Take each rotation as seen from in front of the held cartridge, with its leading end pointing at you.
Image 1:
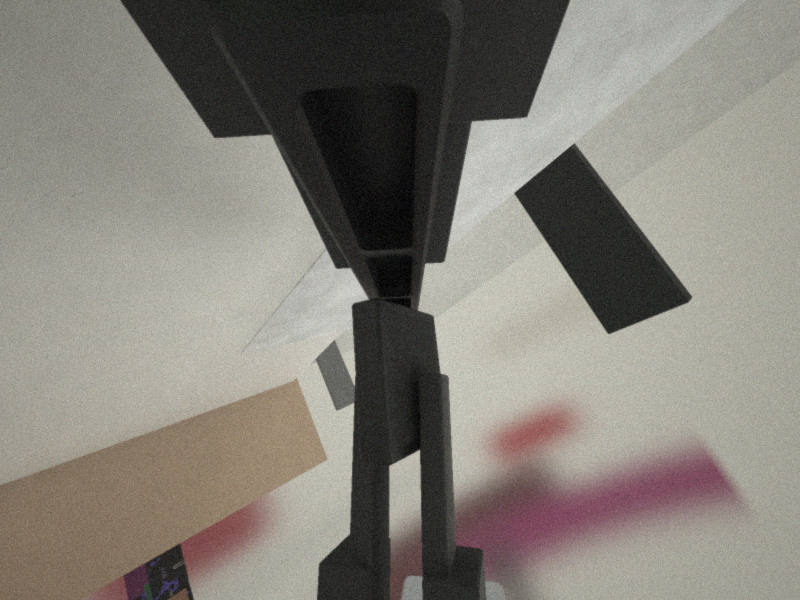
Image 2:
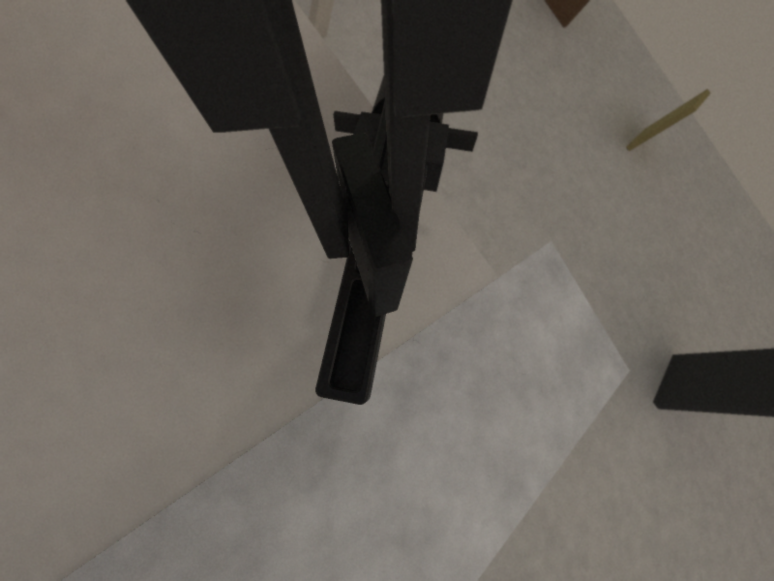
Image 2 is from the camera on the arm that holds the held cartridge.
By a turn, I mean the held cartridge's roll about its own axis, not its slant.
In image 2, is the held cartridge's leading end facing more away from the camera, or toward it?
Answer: away
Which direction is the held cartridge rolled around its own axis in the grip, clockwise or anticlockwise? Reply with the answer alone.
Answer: clockwise
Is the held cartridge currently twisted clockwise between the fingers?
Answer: yes
